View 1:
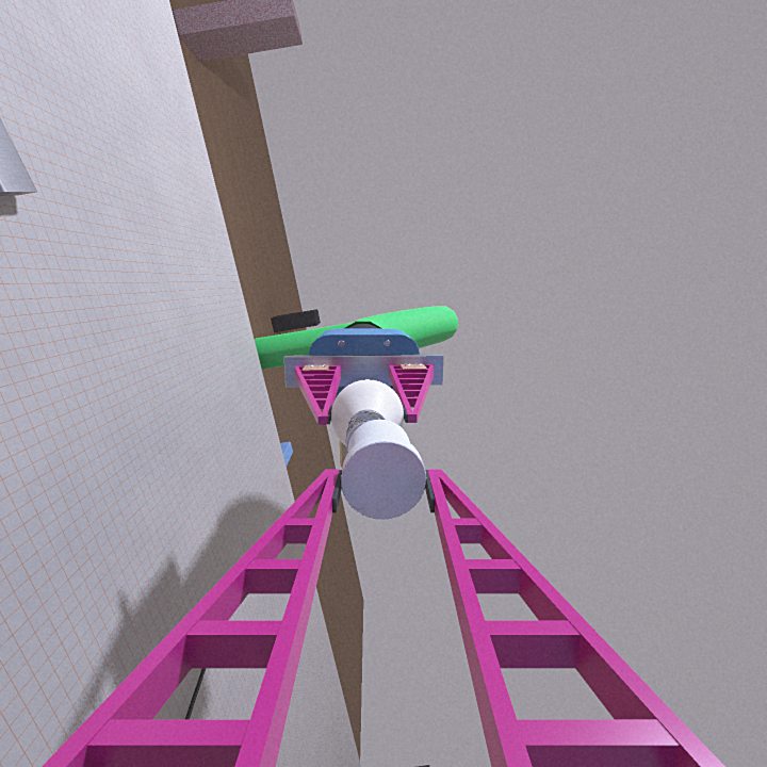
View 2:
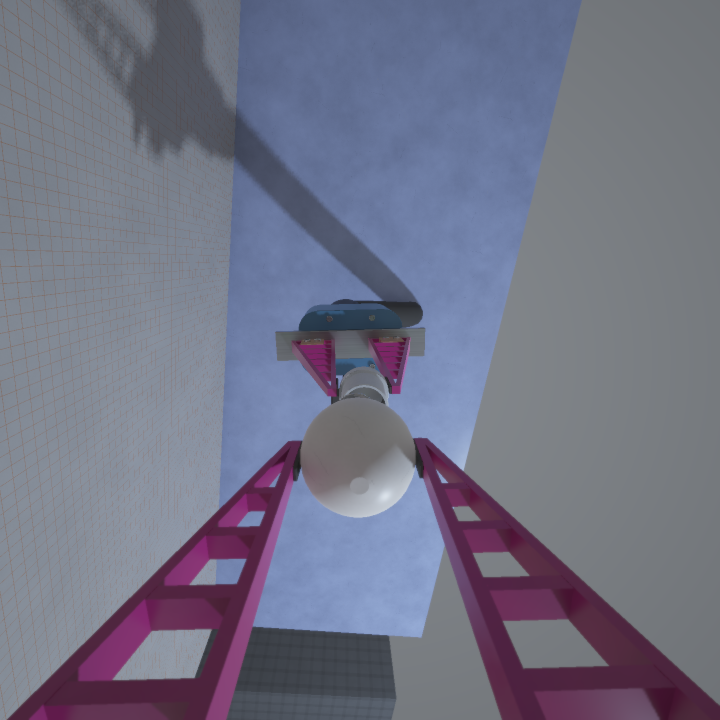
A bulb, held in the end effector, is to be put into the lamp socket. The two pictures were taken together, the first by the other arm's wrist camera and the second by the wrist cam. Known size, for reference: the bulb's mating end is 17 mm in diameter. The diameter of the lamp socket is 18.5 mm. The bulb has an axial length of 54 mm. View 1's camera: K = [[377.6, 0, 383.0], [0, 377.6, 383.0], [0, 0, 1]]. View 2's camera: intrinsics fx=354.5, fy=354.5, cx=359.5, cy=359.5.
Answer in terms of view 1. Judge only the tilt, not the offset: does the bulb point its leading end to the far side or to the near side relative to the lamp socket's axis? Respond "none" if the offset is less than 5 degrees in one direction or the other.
none

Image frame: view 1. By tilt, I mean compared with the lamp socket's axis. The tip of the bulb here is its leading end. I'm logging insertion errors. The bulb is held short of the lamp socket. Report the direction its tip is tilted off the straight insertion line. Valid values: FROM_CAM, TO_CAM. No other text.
TO_CAM

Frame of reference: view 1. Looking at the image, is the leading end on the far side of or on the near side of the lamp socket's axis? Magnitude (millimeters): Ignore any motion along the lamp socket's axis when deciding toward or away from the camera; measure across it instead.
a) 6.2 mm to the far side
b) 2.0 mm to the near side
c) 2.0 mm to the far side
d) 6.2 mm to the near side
c

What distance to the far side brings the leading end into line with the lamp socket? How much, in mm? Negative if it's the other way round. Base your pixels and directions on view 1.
-2.0

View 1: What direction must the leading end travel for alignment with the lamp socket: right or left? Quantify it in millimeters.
3.8 mm right

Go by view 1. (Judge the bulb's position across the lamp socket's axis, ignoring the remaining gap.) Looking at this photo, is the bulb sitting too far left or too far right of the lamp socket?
It's sitting too far left.

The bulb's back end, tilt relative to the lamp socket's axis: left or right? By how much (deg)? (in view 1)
1 degree right
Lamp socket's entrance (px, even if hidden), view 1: (379, 448)
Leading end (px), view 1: (367, 443)
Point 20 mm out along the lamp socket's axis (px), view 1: (376, 428)
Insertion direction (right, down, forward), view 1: [0.07, 0.23, -0.97]
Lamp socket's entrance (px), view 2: (364, 407)
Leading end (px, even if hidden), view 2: (355, 412)
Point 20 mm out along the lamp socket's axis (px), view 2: (365, 427)
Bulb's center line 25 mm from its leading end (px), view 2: (357, 437)
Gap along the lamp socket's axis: 10.8 mm
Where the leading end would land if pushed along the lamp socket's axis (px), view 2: (355, 402)
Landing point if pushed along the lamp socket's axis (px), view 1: (368, 455)

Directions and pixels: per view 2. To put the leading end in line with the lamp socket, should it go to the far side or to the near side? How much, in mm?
2.4 mm to the far side

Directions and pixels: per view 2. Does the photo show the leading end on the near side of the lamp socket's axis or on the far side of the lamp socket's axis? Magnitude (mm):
2.4 mm to the near side
